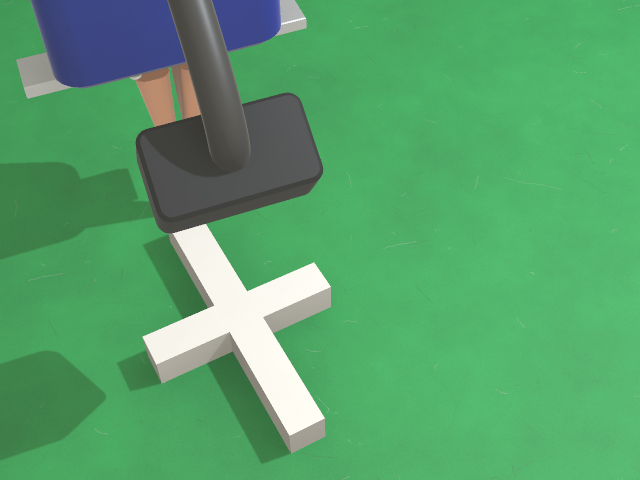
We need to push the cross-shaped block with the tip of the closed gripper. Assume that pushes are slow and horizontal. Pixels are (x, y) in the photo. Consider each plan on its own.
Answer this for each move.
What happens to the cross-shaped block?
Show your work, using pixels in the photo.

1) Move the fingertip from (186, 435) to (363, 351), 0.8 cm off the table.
Center of mass: (239, 321)
Looking along the push, its line passes 4.1 cm right of the center of mass.
Pushing on the right turns it counterclockwise.
Answer: It slides, and turns counterclockwise by about 40° (seen from above).

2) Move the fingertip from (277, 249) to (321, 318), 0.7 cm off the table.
Center of mass: (239, 321)
Looking along the push, its line passes 3.4 cm left of the center of mass.
Pushing on the left turns it clockwise.
Answer: It slides, and turns clockwise by about 25° (seen from above).
